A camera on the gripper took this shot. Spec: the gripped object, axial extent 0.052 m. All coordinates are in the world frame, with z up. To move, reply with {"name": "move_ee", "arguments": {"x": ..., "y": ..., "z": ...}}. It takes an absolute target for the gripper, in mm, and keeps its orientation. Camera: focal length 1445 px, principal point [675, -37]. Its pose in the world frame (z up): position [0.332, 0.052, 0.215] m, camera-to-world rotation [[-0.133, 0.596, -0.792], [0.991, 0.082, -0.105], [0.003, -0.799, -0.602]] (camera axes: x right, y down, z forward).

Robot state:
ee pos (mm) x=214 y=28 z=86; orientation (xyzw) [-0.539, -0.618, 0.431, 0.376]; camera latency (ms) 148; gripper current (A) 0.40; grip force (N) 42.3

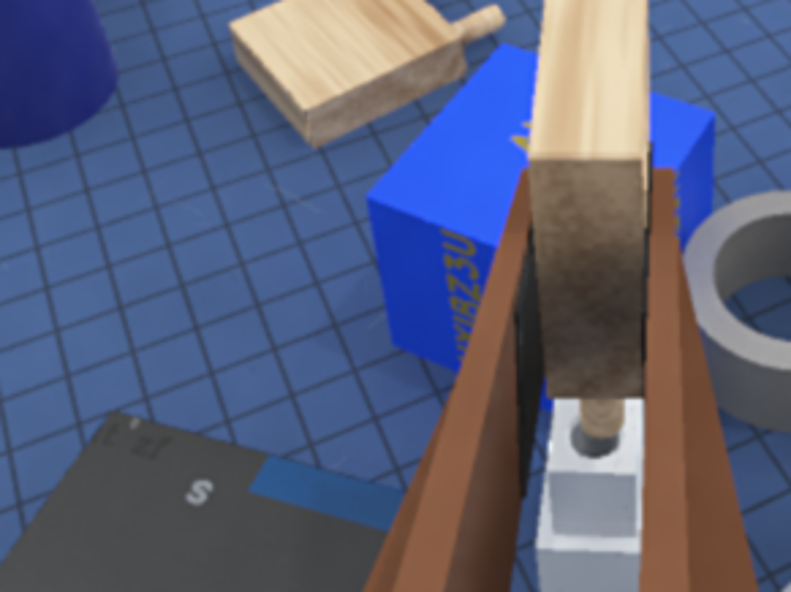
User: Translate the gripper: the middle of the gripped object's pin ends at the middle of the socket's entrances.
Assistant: {"name": "move_ee", "arguments": {"x": 209, "y": 26, "z": 75}}
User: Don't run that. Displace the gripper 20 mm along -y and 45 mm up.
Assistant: {"name": "move_ee", "arguments": {"x": 214, "y": 8, "z": 131}}
